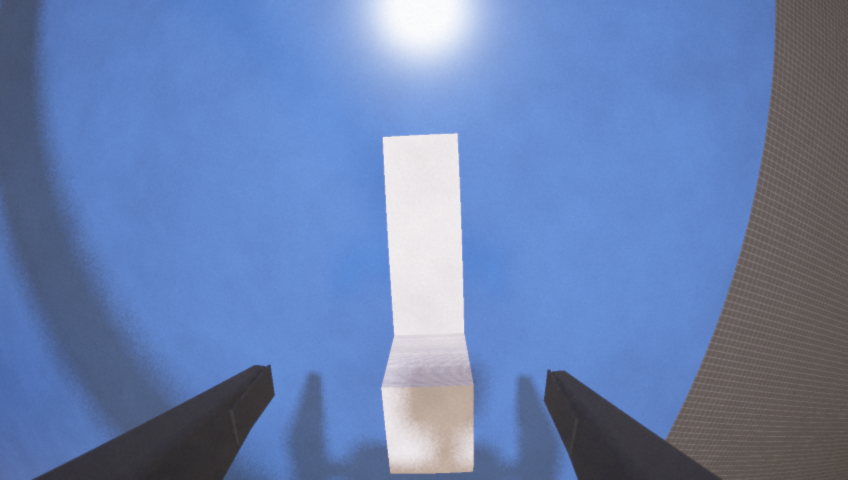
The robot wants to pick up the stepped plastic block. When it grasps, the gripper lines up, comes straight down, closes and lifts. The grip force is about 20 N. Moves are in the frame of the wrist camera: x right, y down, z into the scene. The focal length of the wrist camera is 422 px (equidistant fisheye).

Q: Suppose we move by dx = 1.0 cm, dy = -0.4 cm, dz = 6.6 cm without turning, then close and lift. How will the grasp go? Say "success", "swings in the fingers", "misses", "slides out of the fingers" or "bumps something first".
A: success

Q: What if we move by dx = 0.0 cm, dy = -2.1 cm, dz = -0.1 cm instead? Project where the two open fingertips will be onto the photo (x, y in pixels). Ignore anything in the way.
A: [268, 330] and [548, 334]

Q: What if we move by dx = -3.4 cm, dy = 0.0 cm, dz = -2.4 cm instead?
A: [171, 389] and [463, 413]

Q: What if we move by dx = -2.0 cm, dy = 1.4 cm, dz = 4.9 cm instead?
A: [270, 373] and [478, 381]

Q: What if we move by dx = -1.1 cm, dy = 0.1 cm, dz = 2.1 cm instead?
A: [266, 365] and [507, 372]
